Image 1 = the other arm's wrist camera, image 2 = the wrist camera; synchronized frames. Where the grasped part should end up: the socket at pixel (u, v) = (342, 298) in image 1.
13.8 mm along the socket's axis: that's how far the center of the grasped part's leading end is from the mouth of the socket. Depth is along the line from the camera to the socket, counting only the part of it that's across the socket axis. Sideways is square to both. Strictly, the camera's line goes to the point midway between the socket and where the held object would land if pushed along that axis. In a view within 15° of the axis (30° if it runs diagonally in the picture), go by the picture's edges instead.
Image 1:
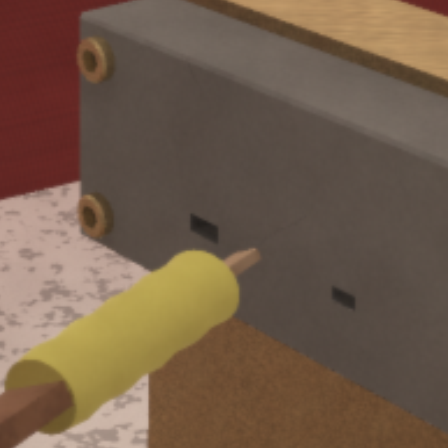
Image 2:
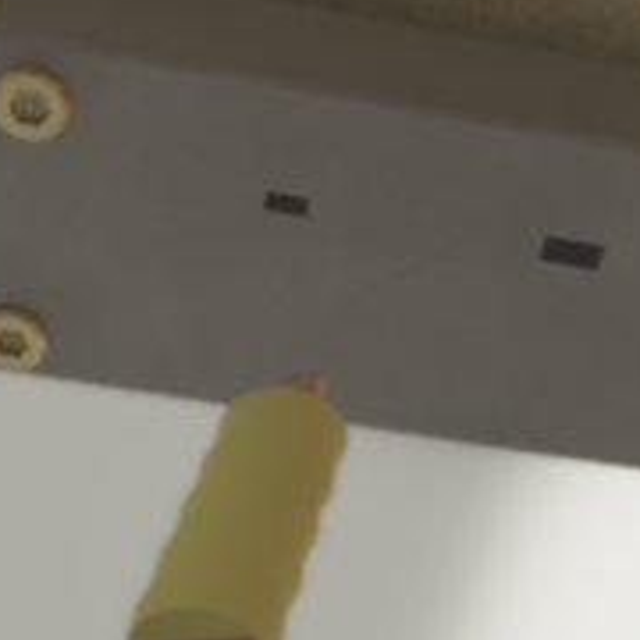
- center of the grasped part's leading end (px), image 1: (248, 255)
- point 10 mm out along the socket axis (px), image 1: (287, 321)
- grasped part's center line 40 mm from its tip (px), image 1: (34, 400)
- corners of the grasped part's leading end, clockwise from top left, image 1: (236, 252), (257, 247), (262, 258), (240, 262)
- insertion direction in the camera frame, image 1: [0.74, -0.20, 0.64]
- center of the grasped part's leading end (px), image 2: (305, 378)
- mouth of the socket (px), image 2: (287, 204)
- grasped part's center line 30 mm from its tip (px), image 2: (226, 579)
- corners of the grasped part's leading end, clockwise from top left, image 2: (283, 374), (322, 369), (326, 383), (287, 388)
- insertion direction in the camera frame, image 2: [0.02, -0.68, 0.73]
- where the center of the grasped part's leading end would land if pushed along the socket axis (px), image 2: (305, 294)
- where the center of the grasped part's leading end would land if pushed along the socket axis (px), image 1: (326, 225)

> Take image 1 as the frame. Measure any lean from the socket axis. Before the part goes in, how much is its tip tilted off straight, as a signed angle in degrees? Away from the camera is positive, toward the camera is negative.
+8.1°

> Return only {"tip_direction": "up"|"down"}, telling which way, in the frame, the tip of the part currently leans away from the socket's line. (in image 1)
{"tip_direction": "up"}

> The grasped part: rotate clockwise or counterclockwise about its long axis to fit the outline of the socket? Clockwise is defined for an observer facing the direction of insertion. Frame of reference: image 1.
clockwise

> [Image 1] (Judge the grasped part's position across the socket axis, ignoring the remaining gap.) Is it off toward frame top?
Yes

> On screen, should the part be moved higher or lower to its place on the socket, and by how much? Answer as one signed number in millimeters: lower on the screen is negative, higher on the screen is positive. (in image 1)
-9.5 mm

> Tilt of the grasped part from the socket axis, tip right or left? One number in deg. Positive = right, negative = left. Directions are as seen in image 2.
+11.2
